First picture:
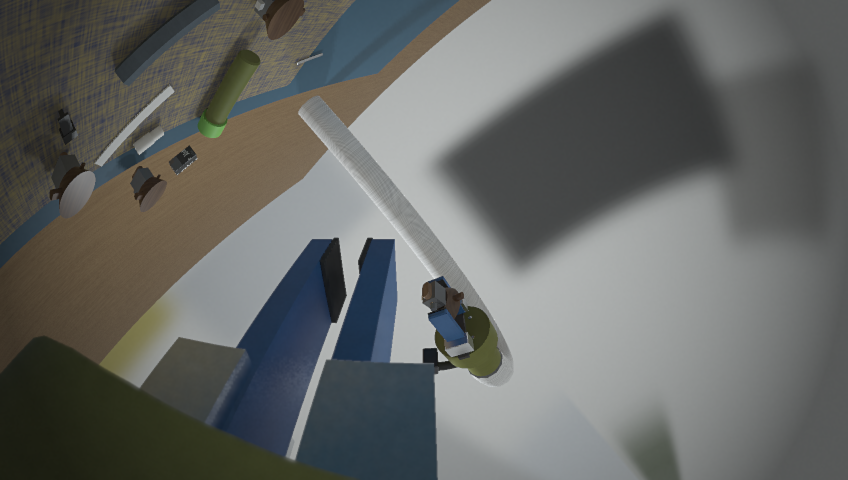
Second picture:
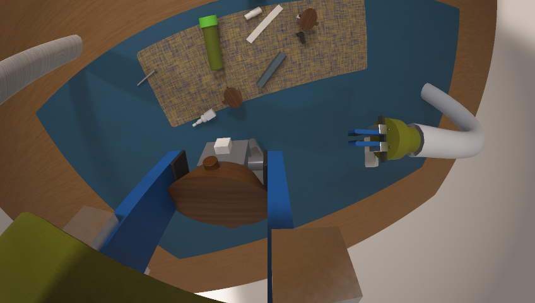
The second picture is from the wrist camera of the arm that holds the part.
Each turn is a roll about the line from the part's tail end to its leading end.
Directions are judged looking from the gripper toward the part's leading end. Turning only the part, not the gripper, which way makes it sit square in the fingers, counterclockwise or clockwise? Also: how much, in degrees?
Clockwise, 5.1°
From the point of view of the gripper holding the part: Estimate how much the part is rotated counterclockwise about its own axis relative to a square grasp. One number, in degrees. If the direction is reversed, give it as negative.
+5.1
